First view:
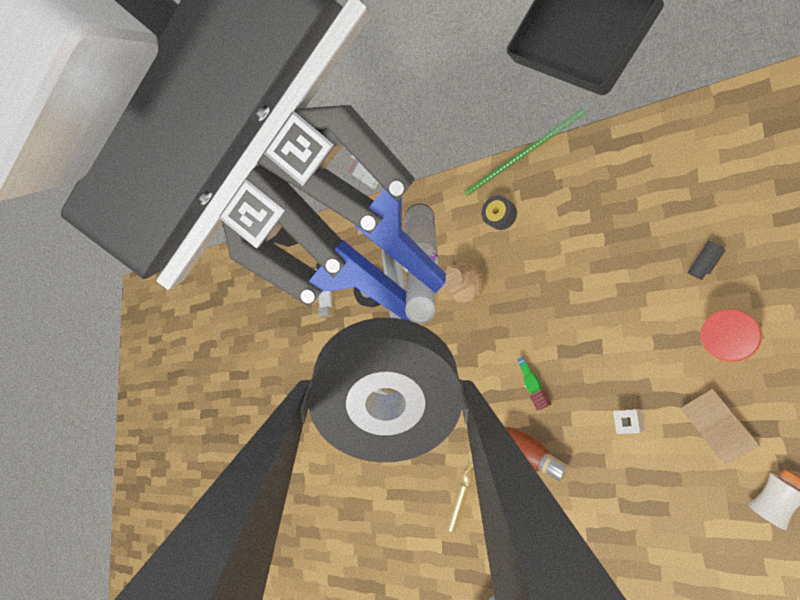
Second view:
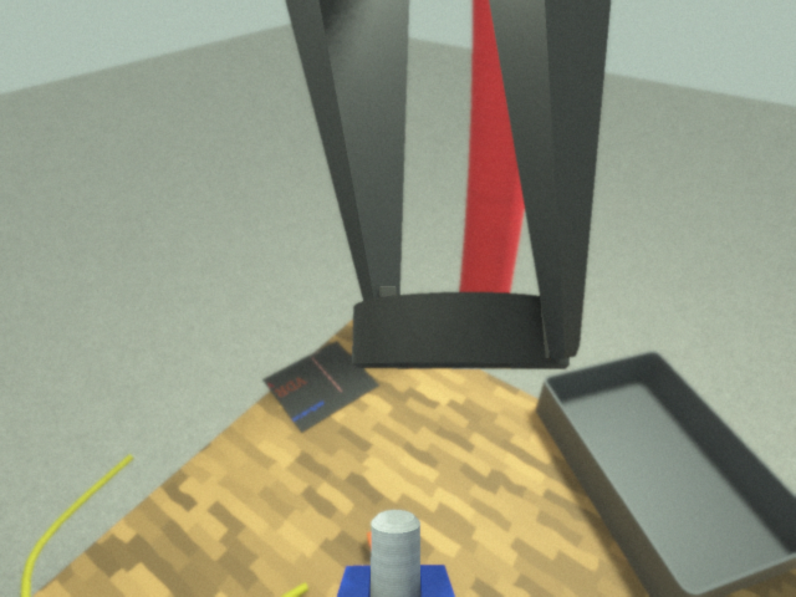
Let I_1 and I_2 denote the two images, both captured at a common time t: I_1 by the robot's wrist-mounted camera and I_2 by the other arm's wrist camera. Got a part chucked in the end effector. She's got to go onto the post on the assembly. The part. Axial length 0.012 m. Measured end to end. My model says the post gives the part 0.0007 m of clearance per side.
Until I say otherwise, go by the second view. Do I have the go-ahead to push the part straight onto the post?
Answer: No. Tilt the part's rear end 5° toward the viewer, pivoting on its leading end. Move the part 12.5 mm to the left and 2.0 mm away from the viewer. Then guide it straight on.
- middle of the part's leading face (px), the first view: (385, 378)
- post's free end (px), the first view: (420, 311)
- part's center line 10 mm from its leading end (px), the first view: (385, 400)
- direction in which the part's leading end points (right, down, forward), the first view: [-0.03, -0.46, 0.89]
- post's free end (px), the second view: (395, 516)
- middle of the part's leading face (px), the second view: (458, 368)
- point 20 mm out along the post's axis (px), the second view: (395, 414)
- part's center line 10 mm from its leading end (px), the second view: (457, 318)
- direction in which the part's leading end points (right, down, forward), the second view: [-0.01, 0.99, -0.15]
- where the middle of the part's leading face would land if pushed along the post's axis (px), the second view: (459, 521)
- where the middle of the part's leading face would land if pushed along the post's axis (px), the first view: (390, 332)
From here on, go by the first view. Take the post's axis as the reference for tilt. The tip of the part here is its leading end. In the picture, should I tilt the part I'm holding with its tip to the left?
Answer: No
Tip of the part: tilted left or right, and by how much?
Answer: Left by 3°
